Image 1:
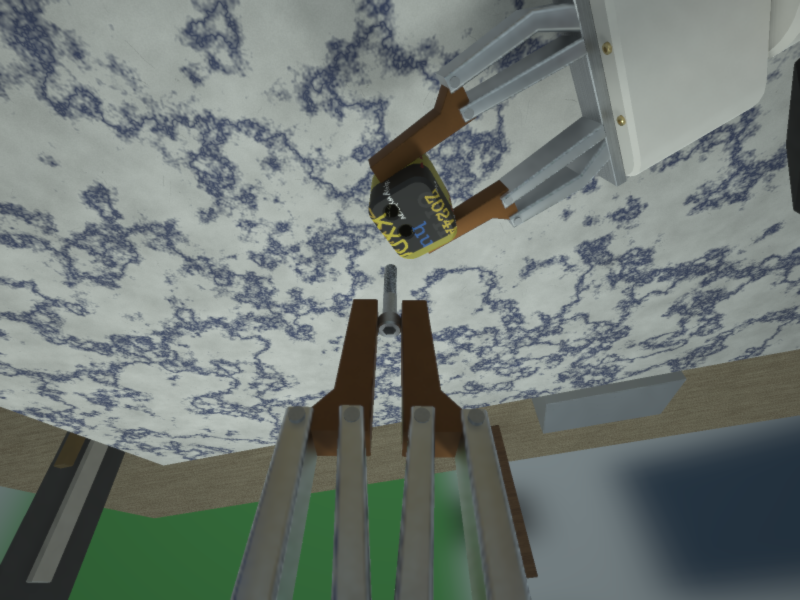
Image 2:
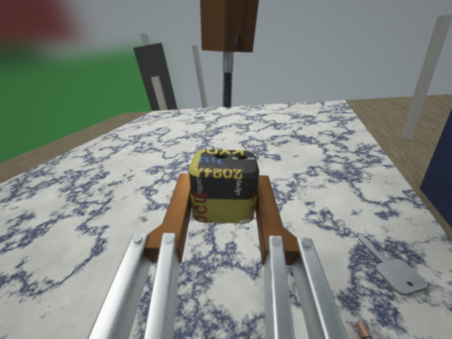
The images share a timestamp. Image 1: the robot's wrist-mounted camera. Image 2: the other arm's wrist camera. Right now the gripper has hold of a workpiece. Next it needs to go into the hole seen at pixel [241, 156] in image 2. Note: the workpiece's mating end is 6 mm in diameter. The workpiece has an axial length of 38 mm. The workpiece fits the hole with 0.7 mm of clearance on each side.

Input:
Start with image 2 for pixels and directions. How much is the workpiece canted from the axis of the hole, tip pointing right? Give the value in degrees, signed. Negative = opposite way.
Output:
0.0

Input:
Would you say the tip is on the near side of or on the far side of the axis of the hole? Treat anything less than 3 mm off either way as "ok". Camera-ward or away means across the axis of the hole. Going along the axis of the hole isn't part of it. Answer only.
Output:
far side

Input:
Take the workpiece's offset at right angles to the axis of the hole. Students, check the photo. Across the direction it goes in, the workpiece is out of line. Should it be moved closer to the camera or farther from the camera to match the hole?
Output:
Closer
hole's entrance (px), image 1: (392, 212)
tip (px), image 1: (390, 268)
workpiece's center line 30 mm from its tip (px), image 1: (389, 315)
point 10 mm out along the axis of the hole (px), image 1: (391, 222)
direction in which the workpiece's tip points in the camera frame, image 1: [0.00, -0.68, 0.74]
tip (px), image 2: (226, 107)
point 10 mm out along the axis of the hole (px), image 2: (242, 141)
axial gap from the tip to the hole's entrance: 29.4 mm
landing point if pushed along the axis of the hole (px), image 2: (225, 151)
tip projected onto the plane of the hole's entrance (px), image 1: (391, 234)
